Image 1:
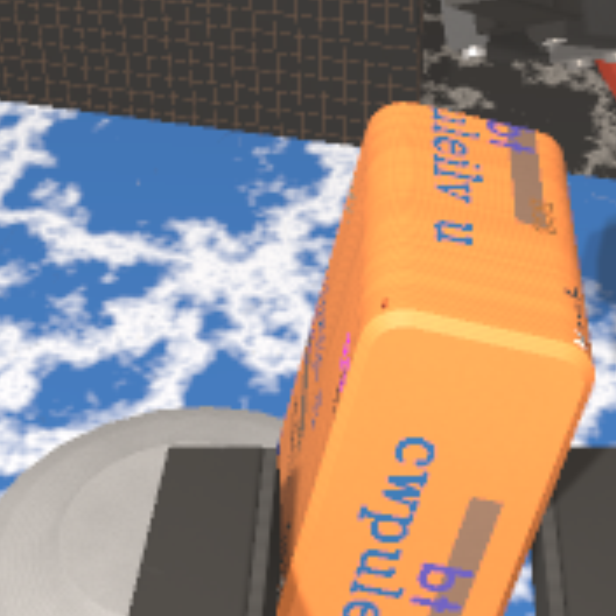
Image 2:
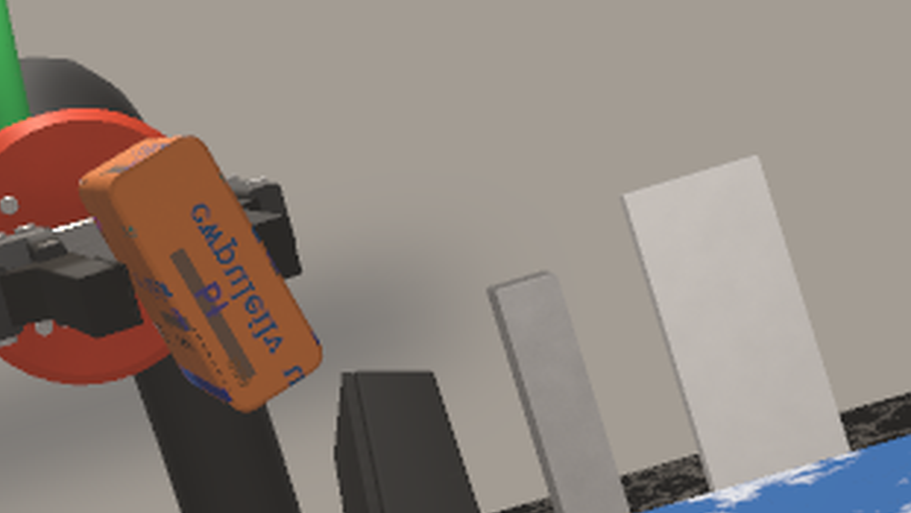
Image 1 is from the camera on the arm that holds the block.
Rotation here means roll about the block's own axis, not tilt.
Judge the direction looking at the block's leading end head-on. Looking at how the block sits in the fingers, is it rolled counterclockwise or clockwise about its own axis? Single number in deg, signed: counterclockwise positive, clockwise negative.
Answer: +15
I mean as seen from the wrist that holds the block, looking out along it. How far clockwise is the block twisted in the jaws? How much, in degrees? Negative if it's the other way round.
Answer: +15
